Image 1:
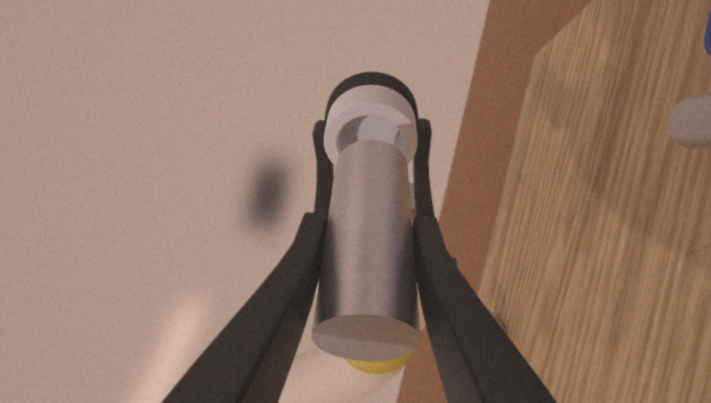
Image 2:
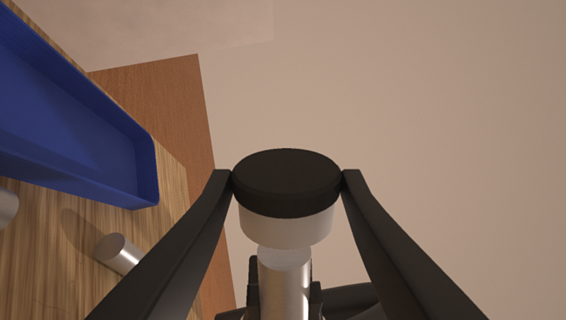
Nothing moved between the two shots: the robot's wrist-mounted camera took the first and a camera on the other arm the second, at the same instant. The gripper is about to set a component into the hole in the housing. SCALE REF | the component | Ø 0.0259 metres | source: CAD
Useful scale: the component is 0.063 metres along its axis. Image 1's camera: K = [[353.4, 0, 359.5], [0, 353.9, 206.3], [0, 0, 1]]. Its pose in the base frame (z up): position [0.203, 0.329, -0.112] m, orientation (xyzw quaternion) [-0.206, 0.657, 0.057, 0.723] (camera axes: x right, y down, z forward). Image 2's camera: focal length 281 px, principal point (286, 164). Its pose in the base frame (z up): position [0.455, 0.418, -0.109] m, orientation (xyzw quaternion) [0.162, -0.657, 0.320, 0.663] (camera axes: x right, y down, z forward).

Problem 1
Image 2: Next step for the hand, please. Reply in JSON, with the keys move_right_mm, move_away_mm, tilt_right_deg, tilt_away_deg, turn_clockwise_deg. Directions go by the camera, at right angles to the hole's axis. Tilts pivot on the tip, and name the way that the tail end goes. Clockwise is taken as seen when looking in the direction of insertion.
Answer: {"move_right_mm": 1.2, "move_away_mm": -6.0, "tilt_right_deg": 0, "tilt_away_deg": 0, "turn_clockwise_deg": 0}
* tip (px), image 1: (371, 169)
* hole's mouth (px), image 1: (370, 145)
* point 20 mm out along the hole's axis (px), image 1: (369, 176)
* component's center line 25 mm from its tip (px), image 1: (369, 221)
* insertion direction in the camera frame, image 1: [0.05, -0.72, 0.69]
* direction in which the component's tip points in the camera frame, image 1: [0.05, -0.72, 0.69]
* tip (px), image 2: (284, 250)
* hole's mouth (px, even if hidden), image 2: (286, 218)
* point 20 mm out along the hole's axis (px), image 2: (286, 254)
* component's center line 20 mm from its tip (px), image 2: (284, 280)
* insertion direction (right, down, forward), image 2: [0.00, -0.91, -0.43]
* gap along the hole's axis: 23 mm
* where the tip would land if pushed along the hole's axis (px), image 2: (283, 210)
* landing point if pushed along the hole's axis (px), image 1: (372, 132)
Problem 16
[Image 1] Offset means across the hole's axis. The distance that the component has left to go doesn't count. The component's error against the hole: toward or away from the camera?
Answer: Toward
